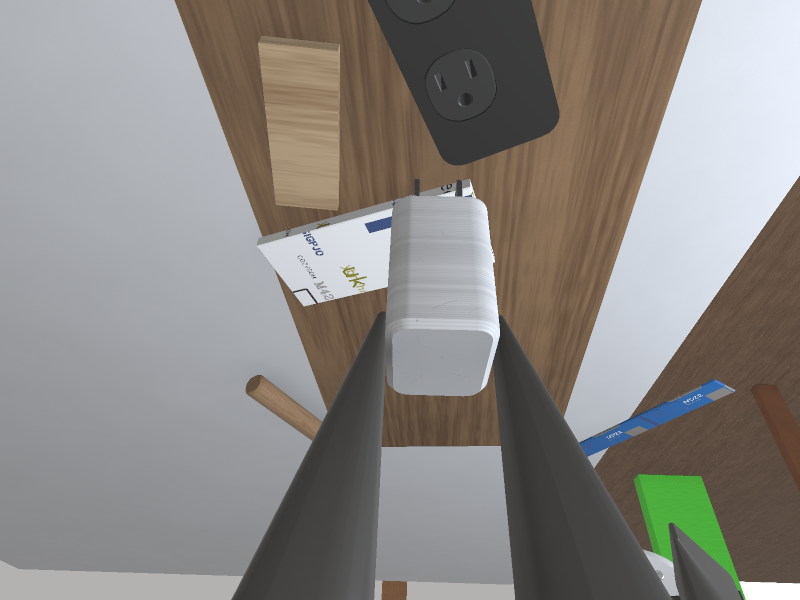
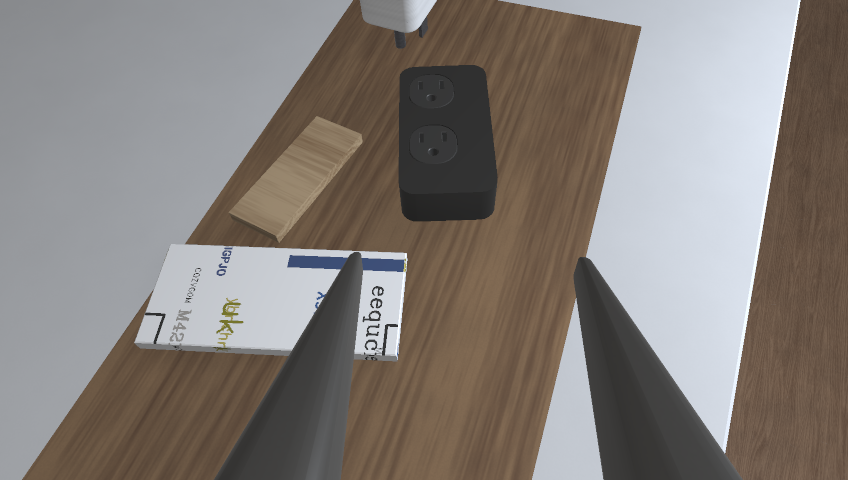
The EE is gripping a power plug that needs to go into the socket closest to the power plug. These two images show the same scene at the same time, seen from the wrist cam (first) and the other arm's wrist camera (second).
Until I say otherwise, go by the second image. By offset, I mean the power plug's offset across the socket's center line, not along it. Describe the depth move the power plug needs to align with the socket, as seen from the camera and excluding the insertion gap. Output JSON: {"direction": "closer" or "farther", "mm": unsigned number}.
{"direction": "closer", "mm": 2}
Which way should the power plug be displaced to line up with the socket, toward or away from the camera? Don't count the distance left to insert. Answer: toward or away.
toward
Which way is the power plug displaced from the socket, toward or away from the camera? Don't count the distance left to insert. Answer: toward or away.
away
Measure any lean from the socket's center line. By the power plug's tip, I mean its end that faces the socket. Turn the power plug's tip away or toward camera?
toward
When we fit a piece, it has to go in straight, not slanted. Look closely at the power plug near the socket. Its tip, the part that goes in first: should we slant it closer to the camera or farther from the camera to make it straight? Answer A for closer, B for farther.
A
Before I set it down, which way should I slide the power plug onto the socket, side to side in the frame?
Right
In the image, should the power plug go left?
No
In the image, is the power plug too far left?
Yes
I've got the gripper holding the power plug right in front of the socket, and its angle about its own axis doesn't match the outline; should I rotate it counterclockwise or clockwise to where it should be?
Rotate it 25° counterclockwise.
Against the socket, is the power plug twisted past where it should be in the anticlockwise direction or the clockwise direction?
clockwise
